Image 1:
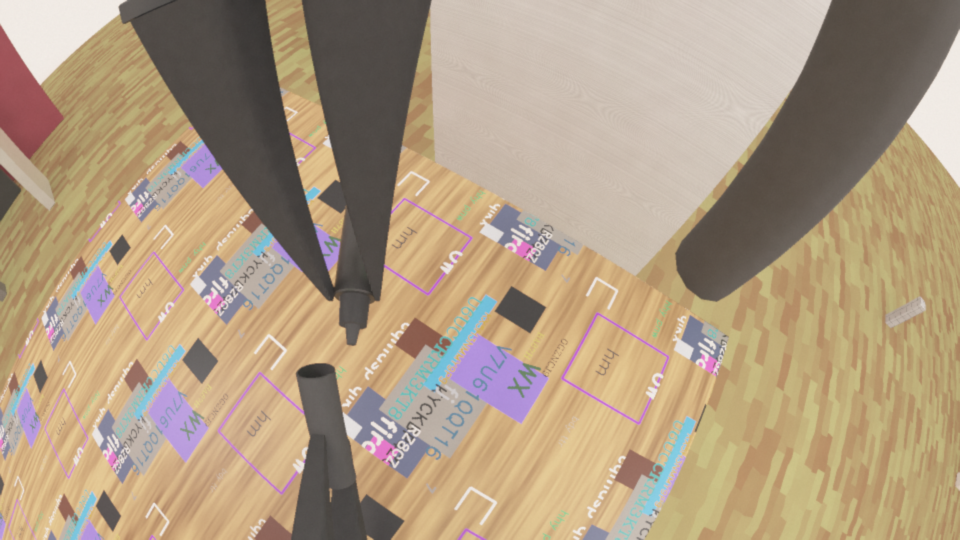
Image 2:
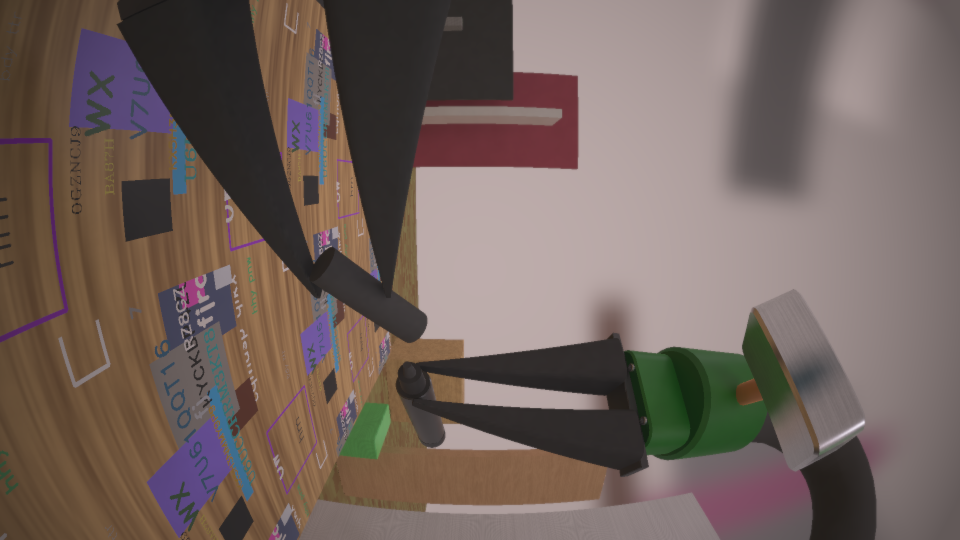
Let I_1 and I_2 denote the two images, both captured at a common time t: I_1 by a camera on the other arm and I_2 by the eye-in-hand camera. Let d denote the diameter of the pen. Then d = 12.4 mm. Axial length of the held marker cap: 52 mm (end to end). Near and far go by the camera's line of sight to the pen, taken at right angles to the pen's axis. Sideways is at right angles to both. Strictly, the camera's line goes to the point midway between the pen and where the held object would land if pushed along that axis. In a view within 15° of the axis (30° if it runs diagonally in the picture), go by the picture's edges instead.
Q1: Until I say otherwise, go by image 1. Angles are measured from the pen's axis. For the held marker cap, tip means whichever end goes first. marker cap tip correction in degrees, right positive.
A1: 12

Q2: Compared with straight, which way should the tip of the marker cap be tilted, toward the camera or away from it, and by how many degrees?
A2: Away from the camera, 33°

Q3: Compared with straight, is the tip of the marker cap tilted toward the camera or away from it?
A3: The tip is tilted 33° toward the camera.
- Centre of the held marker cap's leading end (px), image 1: (315, 370)
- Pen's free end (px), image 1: (351, 344)
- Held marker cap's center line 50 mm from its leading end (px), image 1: (338, 475)
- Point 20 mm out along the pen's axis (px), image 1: (348, 396)
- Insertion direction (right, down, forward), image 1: [-0.04, -0.91, 0.42]
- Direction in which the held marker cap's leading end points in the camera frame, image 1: [-0.03, -0.98, -0.17]
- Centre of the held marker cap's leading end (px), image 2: (414, 327)
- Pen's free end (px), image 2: (406, 364)
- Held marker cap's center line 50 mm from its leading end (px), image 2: (324, 266)
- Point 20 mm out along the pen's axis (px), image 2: (399, 341)
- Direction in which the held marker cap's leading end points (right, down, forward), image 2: [0.58, 0.53, 0.62]
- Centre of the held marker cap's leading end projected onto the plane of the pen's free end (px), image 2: (418, 341)
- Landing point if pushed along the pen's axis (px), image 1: (317, 341)

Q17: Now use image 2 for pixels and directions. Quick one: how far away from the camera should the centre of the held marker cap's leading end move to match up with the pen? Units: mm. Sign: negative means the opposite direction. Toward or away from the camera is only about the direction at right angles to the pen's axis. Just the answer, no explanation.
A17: -10.4
